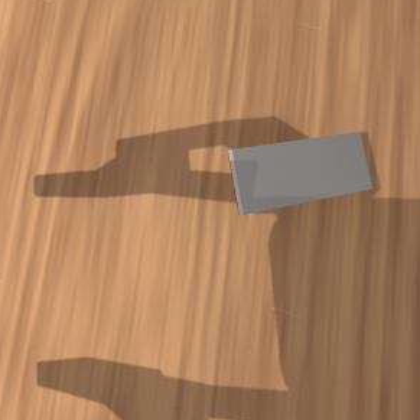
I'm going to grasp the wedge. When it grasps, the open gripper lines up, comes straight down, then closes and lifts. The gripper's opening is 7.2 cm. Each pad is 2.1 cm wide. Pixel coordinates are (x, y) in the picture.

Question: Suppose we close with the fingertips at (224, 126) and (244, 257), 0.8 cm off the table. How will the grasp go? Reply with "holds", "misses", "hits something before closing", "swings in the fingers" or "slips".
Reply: holds
